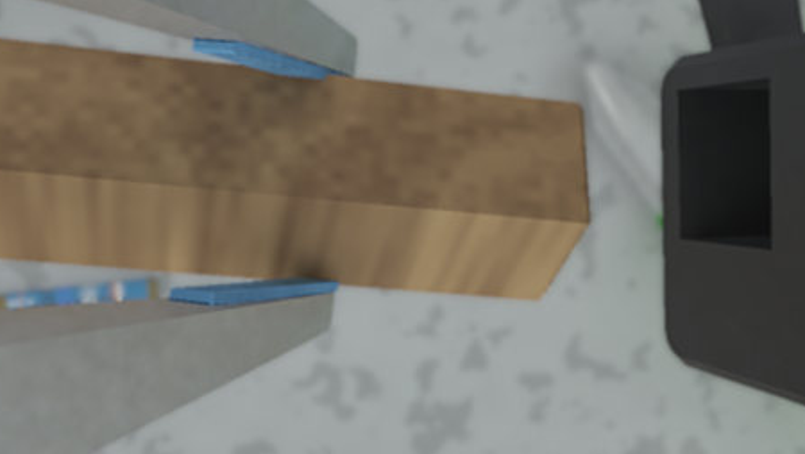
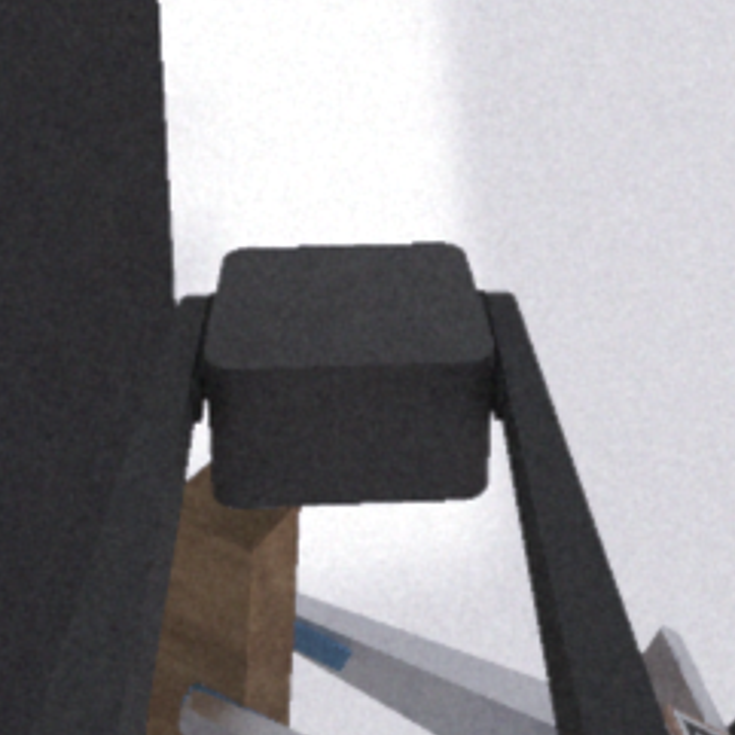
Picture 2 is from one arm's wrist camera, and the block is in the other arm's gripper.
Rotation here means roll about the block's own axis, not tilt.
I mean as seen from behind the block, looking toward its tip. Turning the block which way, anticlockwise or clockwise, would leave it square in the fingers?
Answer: clockwise
